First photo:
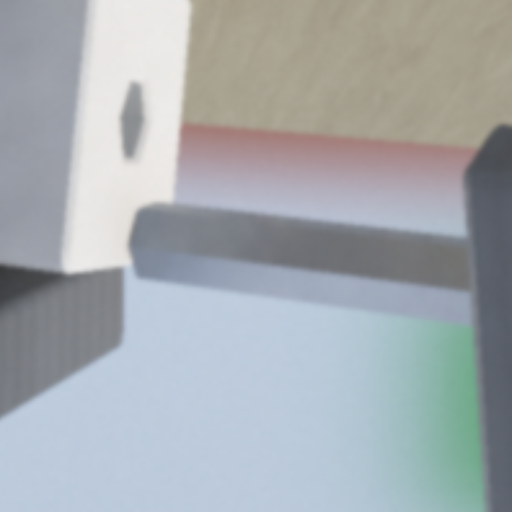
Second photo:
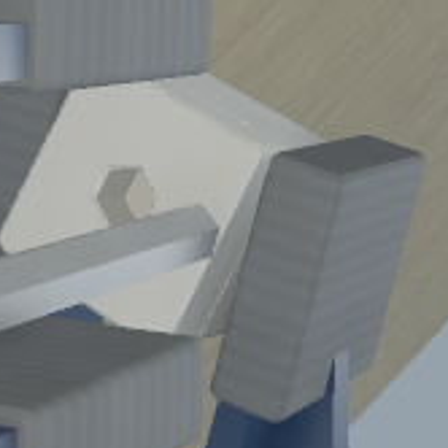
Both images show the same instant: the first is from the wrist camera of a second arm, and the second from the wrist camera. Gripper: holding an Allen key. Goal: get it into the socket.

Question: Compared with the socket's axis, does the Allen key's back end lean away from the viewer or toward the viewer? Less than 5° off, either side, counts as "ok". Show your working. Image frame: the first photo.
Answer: If it were straight, the Allen key would be seen about 72° from end-on
It's seen about 64° from end-on
Its back end leans 72 - 64 = 8° toward the viewer, so its tip points away from the viewer
Answer: toward
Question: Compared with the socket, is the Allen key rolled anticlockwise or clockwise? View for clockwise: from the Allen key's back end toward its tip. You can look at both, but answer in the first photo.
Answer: anticlockwise
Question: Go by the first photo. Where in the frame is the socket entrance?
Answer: (136, 119)
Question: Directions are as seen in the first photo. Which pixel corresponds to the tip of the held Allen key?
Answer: (142, 238)
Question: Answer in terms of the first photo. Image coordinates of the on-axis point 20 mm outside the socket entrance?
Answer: (439, 150)
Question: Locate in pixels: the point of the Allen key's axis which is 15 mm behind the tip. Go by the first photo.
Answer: (361, 267)
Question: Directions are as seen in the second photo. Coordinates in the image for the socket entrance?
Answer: (123, 198)
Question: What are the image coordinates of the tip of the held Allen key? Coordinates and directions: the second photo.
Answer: (194, 232)
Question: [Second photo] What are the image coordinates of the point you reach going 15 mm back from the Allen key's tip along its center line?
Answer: (108, 259)
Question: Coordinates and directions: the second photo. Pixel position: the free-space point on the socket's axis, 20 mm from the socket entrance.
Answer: (13, 200)
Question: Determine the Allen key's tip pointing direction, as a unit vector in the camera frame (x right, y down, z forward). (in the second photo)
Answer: [0.43, 0.03, 0.90]
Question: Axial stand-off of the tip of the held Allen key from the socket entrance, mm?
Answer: 0.9 mm
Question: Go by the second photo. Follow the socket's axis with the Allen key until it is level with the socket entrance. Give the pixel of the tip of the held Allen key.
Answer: (198, 231)
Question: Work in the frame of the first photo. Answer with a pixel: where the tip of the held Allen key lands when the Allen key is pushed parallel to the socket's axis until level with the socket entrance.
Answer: (129, 237)
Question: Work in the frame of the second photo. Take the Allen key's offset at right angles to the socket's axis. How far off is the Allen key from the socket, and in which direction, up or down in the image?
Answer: 3.2 mm down
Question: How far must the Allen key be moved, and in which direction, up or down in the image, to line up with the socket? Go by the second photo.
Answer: 3.2 mm up
